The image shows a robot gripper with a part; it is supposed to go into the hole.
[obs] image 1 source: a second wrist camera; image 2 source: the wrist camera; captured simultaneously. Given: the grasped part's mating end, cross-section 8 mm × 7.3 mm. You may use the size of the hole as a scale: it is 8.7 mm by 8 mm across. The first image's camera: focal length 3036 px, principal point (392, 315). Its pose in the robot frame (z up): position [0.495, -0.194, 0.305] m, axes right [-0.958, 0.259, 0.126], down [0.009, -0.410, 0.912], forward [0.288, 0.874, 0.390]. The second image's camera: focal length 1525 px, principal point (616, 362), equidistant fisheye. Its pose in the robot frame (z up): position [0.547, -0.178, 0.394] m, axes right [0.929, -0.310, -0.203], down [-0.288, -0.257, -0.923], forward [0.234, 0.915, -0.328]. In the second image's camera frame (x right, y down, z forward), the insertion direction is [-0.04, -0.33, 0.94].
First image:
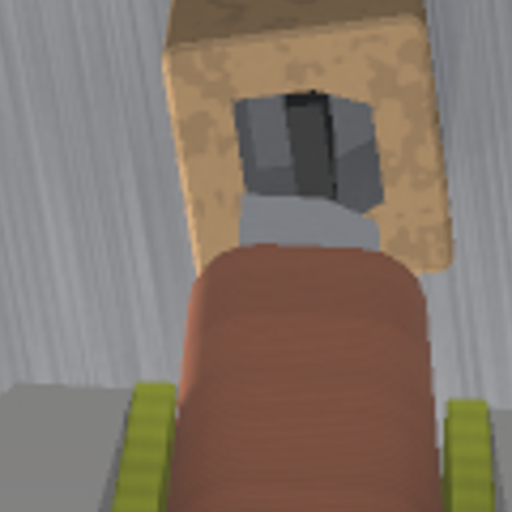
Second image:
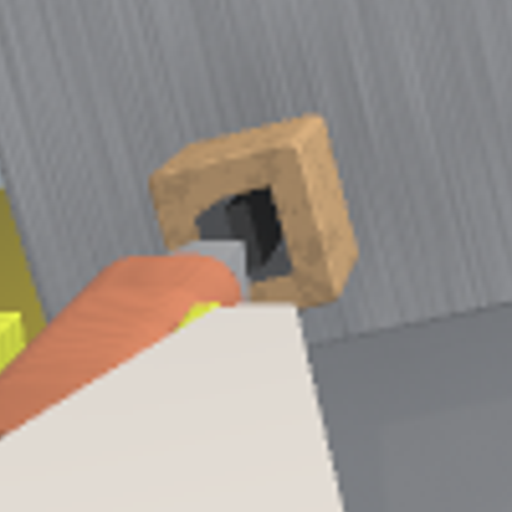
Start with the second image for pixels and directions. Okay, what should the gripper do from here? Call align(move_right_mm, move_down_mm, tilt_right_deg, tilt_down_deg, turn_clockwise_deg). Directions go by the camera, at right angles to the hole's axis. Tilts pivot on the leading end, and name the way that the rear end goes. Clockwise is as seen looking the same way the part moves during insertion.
align(-0.1, 0.0, 0, 0, -11)
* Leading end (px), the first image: (307, 266)
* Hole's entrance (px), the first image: (310, 162)
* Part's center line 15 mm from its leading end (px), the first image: (305, 381)
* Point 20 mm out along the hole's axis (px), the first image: (308, 294)
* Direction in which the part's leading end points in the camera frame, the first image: [-0.02, -0.39, 0.92]
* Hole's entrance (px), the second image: (242, 239)
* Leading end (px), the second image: (206, 287)
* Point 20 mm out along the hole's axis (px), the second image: (194, 301)
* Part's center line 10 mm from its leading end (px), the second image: (178, 323)
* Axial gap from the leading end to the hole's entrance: 16.0 mm
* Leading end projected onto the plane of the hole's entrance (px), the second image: (243, 238)
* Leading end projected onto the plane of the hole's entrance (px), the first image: (308, 162)
